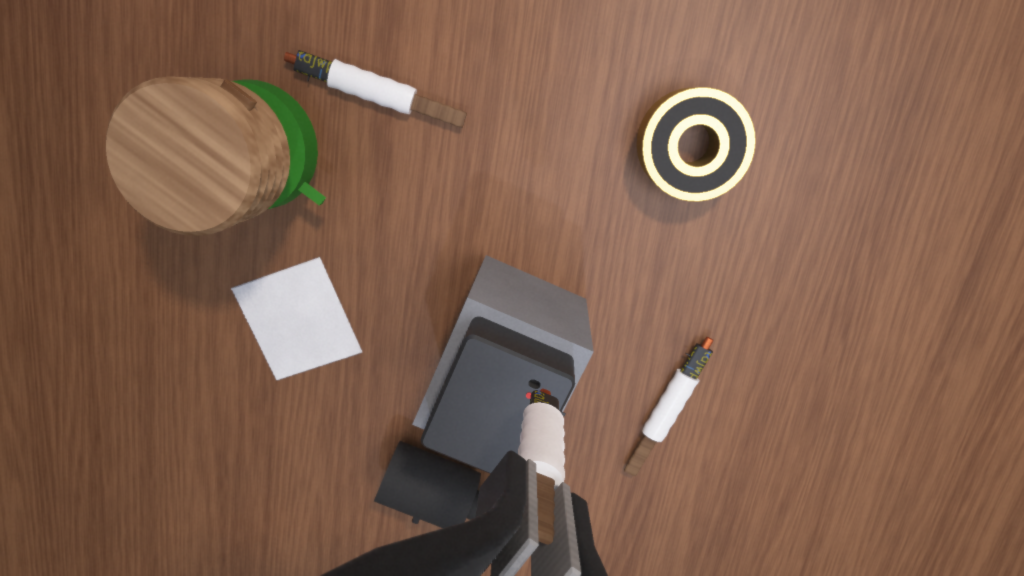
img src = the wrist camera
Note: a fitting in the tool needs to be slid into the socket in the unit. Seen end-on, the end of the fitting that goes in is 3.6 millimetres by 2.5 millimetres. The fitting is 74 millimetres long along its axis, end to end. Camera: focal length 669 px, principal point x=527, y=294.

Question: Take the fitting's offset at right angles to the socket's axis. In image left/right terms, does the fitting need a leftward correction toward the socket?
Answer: Yes
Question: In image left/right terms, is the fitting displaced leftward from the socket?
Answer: No
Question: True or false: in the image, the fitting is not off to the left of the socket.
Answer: True
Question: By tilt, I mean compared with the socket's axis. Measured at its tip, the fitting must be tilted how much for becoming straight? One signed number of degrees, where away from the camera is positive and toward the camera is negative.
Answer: -5°
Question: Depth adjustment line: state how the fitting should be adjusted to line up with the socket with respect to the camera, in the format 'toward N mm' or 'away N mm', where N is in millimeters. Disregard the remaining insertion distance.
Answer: away 7.2 mm
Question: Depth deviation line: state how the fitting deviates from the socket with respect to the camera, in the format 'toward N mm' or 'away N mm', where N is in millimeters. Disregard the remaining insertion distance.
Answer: toward 7.2 mm
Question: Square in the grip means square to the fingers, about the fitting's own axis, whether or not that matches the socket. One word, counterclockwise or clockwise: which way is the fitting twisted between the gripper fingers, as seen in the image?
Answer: counterclockwise
